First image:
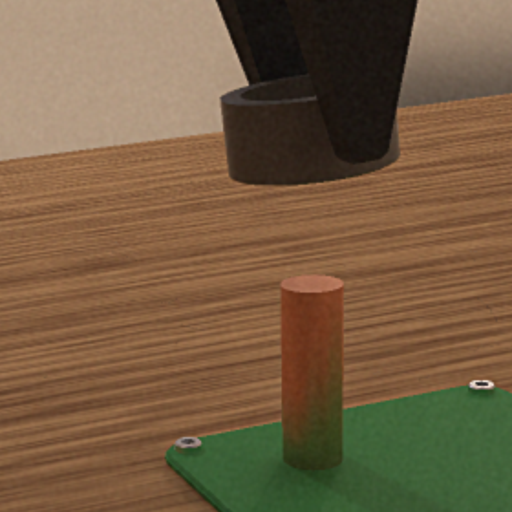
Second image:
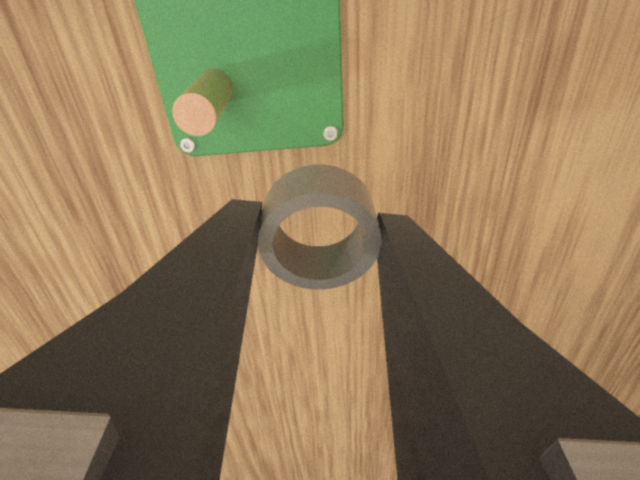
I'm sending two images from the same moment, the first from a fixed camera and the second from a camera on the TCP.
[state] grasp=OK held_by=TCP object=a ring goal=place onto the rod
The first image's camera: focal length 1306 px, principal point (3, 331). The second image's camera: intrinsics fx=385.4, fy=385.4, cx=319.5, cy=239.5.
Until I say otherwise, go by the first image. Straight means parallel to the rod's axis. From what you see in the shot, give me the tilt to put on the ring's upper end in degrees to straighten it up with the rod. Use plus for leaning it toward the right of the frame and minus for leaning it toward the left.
5°
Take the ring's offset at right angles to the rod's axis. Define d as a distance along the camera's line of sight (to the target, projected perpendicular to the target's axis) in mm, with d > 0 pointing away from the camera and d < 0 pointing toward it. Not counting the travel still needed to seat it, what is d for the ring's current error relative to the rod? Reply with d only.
-36.9
